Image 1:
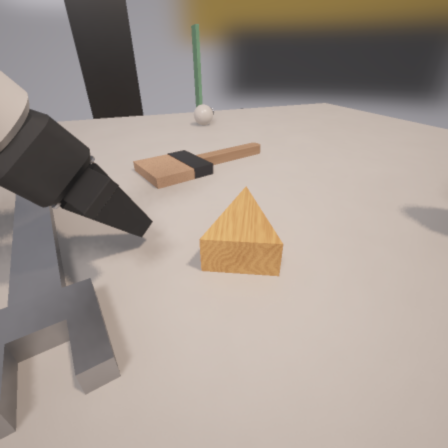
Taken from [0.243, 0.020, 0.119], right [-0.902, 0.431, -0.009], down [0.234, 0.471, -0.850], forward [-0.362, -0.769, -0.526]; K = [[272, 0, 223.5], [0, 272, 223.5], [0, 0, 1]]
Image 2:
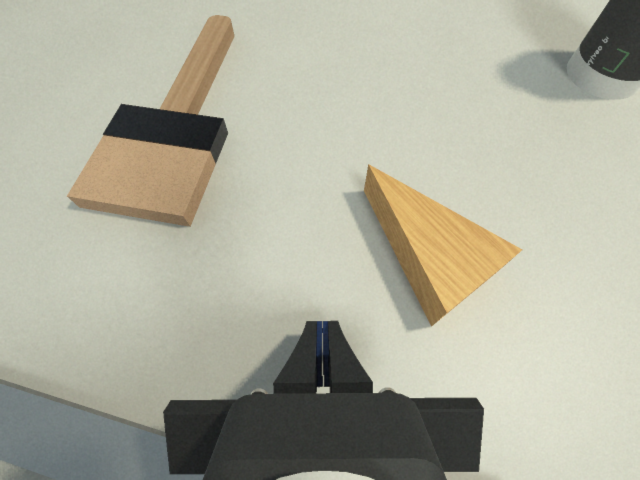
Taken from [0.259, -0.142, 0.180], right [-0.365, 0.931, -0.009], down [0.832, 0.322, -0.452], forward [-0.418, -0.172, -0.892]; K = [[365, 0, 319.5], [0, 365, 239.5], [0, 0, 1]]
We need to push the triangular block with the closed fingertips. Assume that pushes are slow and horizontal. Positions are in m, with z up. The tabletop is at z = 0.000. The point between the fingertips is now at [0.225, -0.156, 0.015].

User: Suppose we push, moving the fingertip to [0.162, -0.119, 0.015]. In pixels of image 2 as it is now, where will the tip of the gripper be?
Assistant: [436, 243]

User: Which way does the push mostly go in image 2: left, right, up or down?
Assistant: right

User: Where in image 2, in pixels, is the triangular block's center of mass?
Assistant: [435, 248]

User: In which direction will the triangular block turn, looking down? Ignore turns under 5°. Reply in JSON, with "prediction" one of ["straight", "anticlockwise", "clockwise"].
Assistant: {"prediction": "straight"}

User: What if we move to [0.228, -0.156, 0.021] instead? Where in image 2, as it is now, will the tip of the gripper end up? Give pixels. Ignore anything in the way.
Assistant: [320, 337]
